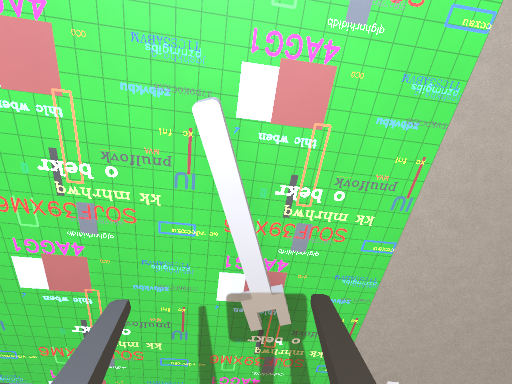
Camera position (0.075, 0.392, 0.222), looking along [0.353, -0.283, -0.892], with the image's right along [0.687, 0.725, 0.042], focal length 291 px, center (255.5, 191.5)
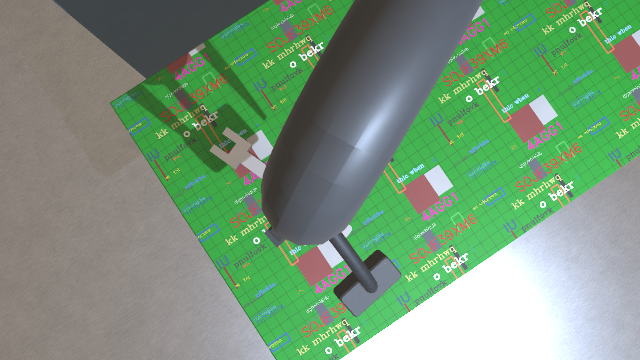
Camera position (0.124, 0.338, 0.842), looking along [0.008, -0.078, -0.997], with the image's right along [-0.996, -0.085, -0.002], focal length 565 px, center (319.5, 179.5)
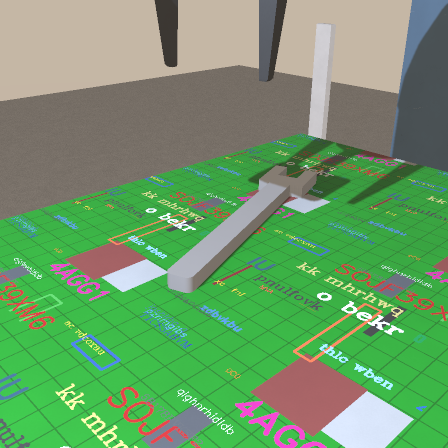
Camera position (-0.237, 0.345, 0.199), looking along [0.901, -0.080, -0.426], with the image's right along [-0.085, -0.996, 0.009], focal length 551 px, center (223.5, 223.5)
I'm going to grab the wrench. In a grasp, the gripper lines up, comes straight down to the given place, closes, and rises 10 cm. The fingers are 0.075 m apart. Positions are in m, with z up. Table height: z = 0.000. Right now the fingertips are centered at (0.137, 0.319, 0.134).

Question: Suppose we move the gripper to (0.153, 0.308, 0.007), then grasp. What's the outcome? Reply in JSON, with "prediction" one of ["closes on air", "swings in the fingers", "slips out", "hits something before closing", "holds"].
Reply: {"prediction": "swings in the fingers"}
